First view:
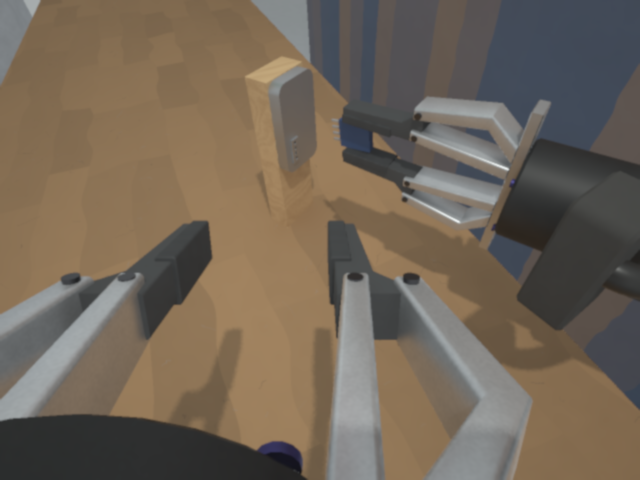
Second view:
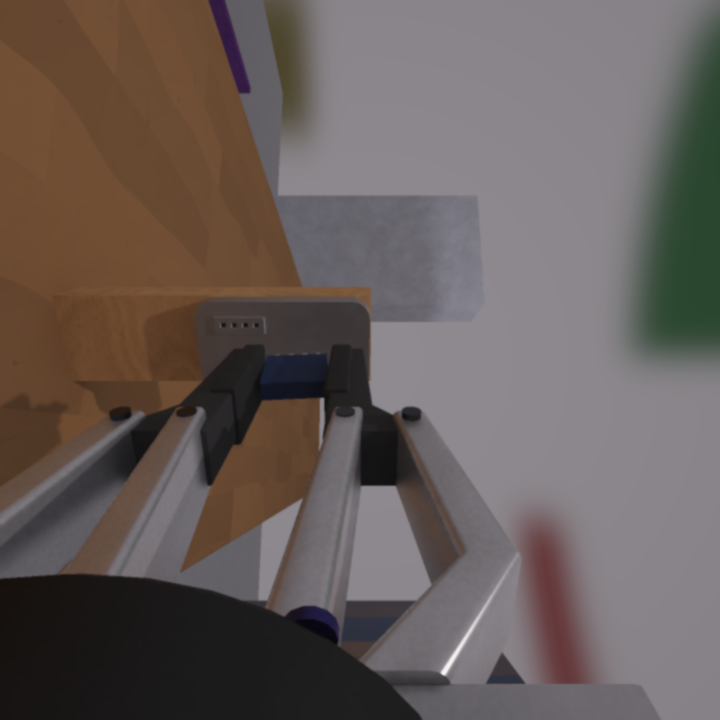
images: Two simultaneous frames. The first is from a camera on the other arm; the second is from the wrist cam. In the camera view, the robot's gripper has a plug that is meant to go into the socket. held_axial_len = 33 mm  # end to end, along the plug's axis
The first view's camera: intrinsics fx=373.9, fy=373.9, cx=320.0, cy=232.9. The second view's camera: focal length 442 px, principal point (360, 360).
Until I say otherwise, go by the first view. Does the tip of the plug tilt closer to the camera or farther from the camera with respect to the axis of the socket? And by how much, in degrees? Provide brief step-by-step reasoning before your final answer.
If it were straight, the plug would be seen about 61° from end-on
It's seen about 58° from end-on
Its rear end leans 61 - 58 = 3° closer to the camera, so its tip points farther from the camera
Answer: 3 degrees farther
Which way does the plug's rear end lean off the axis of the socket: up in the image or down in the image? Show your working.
Tip at (333, 129)
30 mm back along its center line: (367, 136)
If it were straight, that would be at (367, 140)
The difference has a component of 3.8 px up in the image
At about 1.44 px/mm, that's 3.8 / 1.44 = 2.6 mm
Its rear end leans asin(2.6 / 30) = 5° that way, so its tip points down in the image
Answer: up
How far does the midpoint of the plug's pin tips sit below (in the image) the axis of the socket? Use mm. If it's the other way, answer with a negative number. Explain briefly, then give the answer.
Tip at (333, 129), socket at (296, 150)
Gap along the axis ≈ 38.6 mm
Pushed straight in, it lands at (293, 115)
Its miss has a component of 31.4 px up in the image
Scale that way ≈ 1.23 px/mm
Offset = 31.4 / 1.23 = 25.5 mm
Answer: -25.5
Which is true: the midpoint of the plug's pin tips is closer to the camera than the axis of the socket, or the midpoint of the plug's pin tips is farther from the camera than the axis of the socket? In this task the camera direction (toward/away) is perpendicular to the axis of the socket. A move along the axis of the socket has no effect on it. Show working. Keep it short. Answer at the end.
The first view: tip at (333, 129), socket at (296, 150)
The second view: tip at (298, 355), socket at (239, 325)
Let g be the gap along the axis, d the offset away from the first view's camera, and s the offset downward in the first view
s ≈ -25.5 mm
In the first view it looks 20.8 mm out along the axis: 0.83 g + 0.55 d + 0.03 s = 20.8
In the second view it looks -6.5 mm out along the axis: 0.37 g + 0.92 d + 0.11 s = -6.5
Solving: g = 39.1 mm, d = -19.7 mm
Answer: closer
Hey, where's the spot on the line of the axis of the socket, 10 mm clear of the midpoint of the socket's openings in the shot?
(305, 154)
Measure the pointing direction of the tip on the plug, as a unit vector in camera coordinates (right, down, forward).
[-0.81, -0.32, 0.49]
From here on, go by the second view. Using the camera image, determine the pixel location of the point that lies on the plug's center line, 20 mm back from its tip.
(296, 375)
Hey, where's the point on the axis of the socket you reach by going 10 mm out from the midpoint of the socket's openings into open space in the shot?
(233, 331)
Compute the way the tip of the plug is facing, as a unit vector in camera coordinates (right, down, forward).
[-0.10, -0.35, 0.93]
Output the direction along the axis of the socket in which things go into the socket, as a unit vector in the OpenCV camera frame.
[0.00, -0.34, 0.94]
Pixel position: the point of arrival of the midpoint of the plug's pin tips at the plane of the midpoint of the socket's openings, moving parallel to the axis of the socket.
(309, 327)
